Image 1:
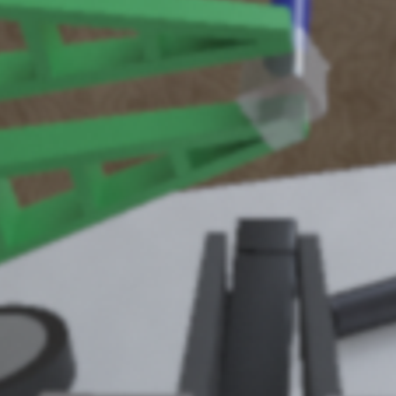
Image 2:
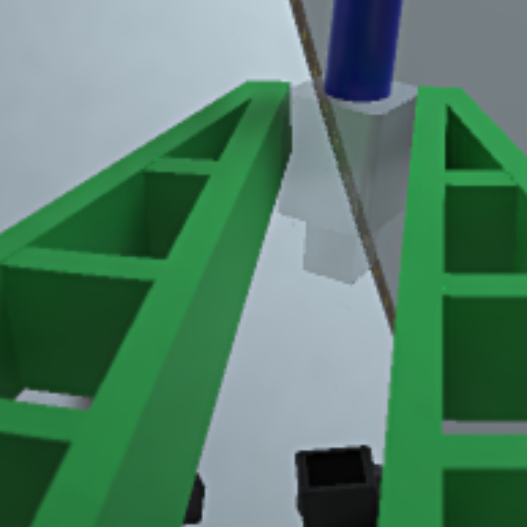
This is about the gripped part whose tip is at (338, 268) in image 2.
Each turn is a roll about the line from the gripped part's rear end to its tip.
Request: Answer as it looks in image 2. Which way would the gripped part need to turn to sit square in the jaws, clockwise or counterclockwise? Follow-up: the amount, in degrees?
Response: 21° counterclockwise

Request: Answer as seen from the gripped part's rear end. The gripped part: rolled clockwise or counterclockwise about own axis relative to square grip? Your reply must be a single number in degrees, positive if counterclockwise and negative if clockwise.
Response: -21
